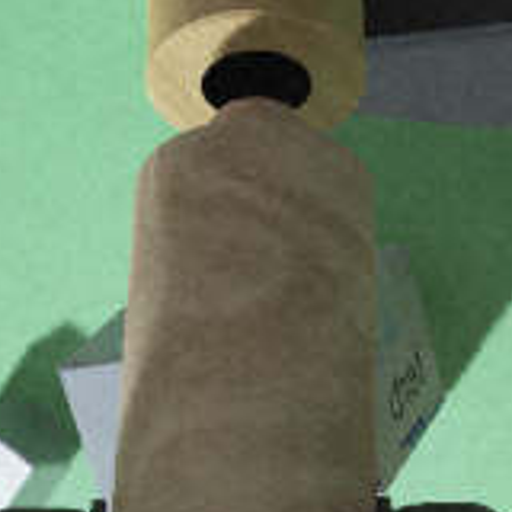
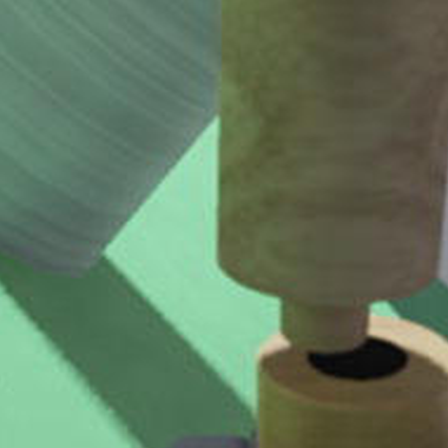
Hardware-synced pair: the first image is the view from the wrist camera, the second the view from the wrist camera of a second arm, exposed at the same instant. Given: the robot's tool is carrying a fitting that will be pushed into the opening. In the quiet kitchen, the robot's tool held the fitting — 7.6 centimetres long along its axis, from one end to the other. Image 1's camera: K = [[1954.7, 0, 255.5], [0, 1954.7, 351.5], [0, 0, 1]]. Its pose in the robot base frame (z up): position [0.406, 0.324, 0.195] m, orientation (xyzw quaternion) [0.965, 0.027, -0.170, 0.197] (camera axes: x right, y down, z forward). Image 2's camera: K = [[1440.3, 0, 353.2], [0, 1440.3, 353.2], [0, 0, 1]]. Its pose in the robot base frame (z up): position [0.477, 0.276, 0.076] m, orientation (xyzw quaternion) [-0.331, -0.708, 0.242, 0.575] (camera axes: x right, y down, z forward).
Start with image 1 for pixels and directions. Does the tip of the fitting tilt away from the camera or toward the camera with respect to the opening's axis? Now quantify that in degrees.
1° away
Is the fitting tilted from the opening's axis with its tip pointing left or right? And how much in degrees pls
2° right
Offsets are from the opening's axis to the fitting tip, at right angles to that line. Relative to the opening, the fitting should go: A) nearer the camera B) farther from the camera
A
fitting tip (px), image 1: [257, 127]
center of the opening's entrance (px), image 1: [256, 86]
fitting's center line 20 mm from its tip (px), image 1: [250, 329]
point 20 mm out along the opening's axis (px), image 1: [259, 291]
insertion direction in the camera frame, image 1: [-0.01, -0.86, 0.52]
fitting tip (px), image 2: [323, 333]
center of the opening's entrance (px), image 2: [357, 356]
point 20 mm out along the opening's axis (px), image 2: [364, 141]
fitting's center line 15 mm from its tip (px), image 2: [332, 172]
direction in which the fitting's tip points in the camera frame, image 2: [-0.06, 0.90, 0.44]
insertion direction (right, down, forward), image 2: [-0.02, 0.89, 0.46]
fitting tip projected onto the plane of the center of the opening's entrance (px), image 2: [323, 350]
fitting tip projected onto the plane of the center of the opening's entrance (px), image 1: [256, 110]
